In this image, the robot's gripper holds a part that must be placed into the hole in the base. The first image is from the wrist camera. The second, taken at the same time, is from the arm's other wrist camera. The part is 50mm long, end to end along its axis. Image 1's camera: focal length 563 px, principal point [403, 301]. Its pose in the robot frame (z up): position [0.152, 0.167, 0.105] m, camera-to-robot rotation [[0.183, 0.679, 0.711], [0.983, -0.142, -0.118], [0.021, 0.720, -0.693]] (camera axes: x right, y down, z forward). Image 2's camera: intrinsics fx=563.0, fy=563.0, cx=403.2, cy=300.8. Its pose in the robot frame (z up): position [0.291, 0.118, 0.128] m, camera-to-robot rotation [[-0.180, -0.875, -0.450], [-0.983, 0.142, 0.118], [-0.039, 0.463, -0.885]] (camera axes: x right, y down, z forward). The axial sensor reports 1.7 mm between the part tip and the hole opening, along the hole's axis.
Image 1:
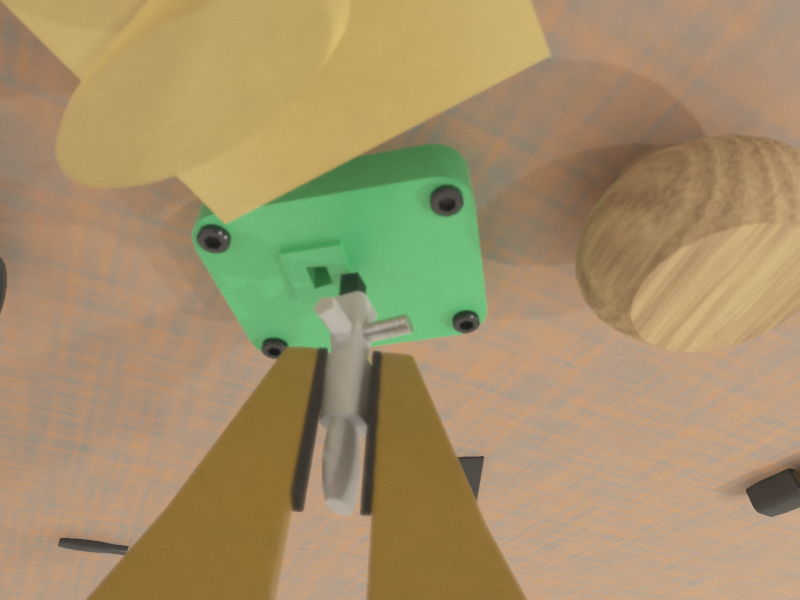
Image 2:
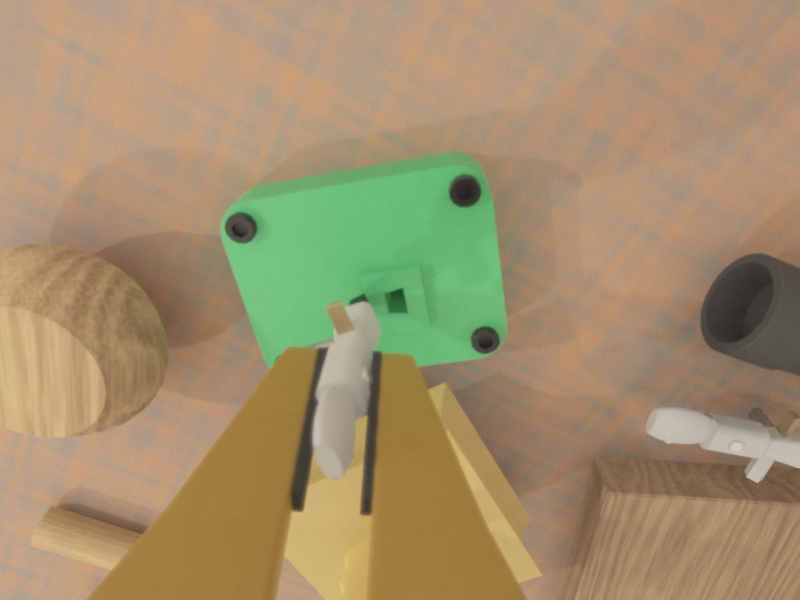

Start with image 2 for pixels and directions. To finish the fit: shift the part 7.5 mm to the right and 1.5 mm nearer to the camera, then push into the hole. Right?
Not yet. Roll the part 10° clockwise, as seen from its tail end. Then make that move, and guide it straight in.
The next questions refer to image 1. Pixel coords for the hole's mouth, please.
[320, 276]
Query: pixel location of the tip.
[354, 280]
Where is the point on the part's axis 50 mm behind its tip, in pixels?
[339, 504]
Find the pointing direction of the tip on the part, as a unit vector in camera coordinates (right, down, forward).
[-0.01, -0.73, 0.68]
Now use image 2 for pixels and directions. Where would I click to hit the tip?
[361, 306]
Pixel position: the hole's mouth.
[396, 302]
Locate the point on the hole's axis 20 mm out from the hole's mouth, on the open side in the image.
[390, 349]
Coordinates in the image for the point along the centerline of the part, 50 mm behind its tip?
[329, 460]
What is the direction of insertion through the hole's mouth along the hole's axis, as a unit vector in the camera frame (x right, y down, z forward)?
[0.04, -0.46, 0.89]
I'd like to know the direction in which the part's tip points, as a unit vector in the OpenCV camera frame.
[0.03, -0.45, 0.89]
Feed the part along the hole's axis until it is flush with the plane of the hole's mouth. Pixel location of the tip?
[362, 302]
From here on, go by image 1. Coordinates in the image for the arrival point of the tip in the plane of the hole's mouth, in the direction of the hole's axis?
[354, 275]
